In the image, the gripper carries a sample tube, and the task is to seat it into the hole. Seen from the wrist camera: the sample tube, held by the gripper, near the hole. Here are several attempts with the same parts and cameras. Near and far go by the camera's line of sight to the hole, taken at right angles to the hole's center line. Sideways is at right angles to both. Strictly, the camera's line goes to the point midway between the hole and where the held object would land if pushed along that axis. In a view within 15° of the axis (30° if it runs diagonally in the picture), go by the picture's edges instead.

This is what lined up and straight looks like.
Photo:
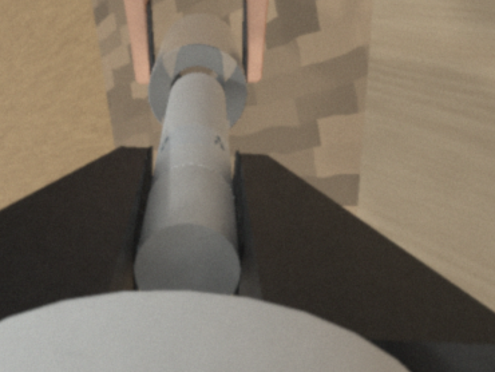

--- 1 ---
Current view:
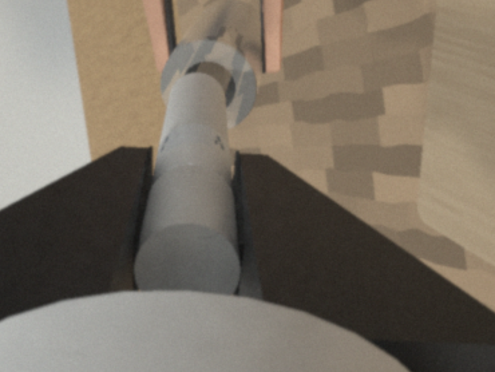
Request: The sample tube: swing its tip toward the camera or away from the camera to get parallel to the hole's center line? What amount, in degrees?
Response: toward, 7°
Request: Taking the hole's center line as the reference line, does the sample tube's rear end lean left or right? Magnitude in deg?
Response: right, 5°
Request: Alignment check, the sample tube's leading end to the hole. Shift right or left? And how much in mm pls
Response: right, 1.7 mm
